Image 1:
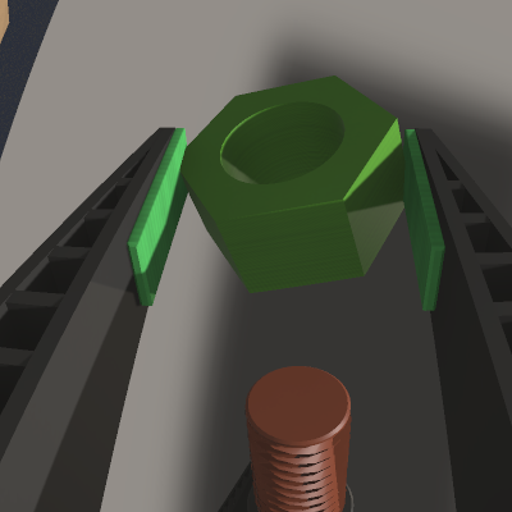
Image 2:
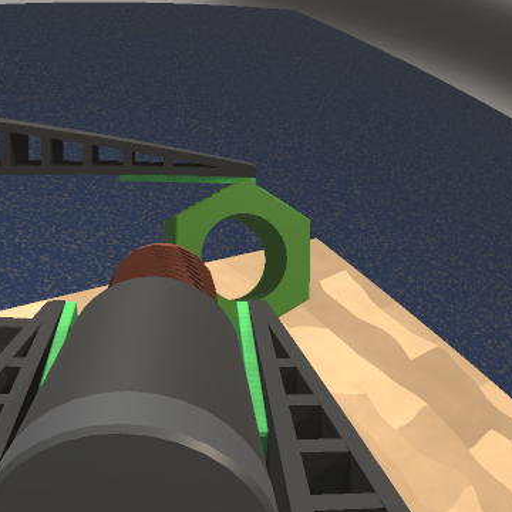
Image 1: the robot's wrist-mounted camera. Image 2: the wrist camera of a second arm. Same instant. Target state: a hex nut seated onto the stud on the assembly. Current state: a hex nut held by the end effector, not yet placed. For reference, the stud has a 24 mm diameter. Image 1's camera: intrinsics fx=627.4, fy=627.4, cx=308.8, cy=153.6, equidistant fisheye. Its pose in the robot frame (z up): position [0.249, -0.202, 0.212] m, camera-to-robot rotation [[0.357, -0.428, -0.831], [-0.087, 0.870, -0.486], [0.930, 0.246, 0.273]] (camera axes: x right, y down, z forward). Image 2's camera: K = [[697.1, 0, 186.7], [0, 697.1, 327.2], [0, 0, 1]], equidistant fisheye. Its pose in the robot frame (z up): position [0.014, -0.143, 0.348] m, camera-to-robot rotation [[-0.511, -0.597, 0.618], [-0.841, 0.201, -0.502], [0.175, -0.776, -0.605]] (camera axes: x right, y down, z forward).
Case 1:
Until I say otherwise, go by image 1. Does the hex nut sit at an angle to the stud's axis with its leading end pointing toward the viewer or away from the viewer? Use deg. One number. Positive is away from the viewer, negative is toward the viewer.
10
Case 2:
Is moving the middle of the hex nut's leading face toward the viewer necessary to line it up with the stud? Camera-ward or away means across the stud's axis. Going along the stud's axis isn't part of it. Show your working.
Image 1: leading end at [306, 215], stud at [297, 401]
Image 2: leading end at [244, 257], stud at [162, 292]
Let g be the gap along the axis, d the offset away from image 1's camera, and s the offset to the right in image 1
s ≈ 2.3 mm
In image 1 it looks 38.6 mm out along the axis: 0.63 g + 0.77 d - 0.01 s = 38.6
In image 2 it looks 20.9 mm across the axis (right is positive): 1.0 d - 0.07 s = 20.9
Solving: g = 35.6 mm, d = 21.1 mm
Answer: Yes
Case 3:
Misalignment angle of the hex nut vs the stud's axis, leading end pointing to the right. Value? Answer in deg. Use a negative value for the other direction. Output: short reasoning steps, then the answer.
Leading end at [306, 215]
20 mm back along its center line: [281, 141]
If it were straight, that would be at [306, 129]
The difference has a component of 24.4 px to the left
At about 5.21 px/mm, that's 24.4 / 5.21 = 4.7 mm
Its rear end leans asin(4.7 / 20) = 14° that way, so its leading end points to the right
Answer: 14
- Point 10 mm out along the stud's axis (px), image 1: [297, 371]
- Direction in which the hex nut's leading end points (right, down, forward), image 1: [0.23, 0.76, 0.61]
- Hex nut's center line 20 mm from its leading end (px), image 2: [226, 259]
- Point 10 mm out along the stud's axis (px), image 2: [164, 282]
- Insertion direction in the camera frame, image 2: [0.00, 0.30, -0.95]
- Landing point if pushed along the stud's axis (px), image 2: [257, 289]
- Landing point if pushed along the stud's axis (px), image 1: [307, 335]
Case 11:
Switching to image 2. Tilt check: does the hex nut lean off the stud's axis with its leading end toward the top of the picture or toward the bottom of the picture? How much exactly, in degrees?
Up, 13 degrees
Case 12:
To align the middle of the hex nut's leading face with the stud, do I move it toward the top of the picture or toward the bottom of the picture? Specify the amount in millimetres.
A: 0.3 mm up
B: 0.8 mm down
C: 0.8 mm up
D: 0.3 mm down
B
